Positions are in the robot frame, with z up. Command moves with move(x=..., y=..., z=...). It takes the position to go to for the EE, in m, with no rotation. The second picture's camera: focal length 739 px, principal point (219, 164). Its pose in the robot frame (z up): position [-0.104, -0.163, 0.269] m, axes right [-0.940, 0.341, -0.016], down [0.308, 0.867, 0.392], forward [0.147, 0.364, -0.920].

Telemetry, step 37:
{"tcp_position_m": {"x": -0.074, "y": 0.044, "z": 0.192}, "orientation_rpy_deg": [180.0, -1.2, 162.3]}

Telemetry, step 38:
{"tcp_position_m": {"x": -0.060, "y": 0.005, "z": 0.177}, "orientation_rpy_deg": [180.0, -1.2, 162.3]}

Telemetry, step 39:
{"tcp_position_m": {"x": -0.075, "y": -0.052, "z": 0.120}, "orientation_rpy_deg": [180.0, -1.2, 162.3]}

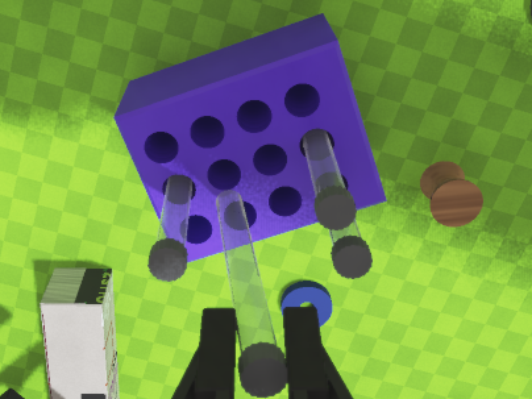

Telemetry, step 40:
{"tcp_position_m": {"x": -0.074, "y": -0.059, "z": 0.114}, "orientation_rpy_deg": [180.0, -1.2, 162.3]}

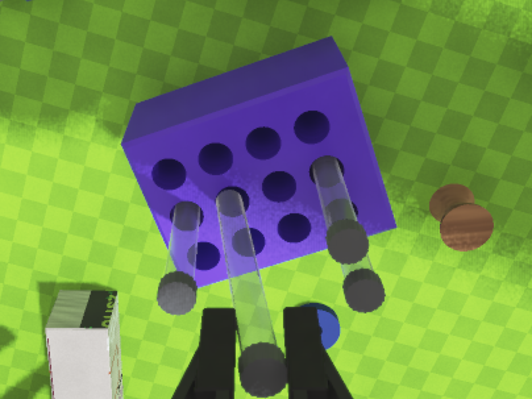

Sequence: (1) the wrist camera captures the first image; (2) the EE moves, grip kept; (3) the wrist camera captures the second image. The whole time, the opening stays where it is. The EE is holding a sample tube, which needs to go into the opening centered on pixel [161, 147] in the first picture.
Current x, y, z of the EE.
{"x": -0.074, "y": -0.059, "z": 0.114}

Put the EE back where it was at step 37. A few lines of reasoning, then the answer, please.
Now at {"x": -0.074, "y": -0.059, "z": 0.114}
Move by {"x": 0.000, "y": 0.103, "z": 0.078}
x: -0.074 + 0.000 = -0.074
y: -0.059 + 0.103 = 0.044
z: 0.114 + 0.078 = 0.192
=> move(x=-0.074, y=0.044, z=0.192)
